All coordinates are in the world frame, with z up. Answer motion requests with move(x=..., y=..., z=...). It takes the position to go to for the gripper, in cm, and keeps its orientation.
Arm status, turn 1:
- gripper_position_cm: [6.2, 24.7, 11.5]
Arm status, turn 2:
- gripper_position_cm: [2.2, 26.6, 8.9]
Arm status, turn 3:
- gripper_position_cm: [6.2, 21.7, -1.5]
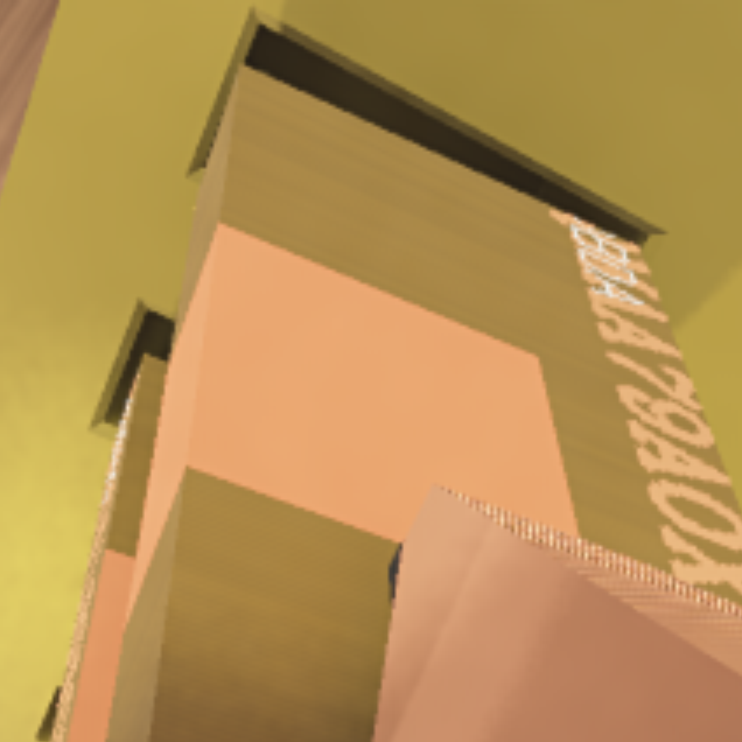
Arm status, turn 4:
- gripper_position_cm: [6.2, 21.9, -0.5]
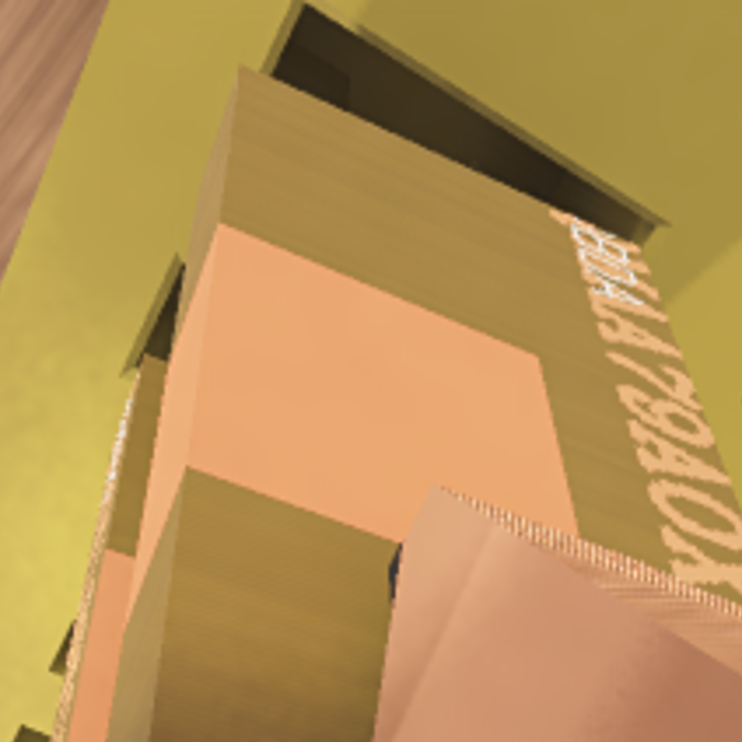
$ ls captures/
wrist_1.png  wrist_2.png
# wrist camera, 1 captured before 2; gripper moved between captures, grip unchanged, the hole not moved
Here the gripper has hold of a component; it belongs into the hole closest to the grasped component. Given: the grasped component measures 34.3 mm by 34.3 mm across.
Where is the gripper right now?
[6.2, 21.9, -0.5]
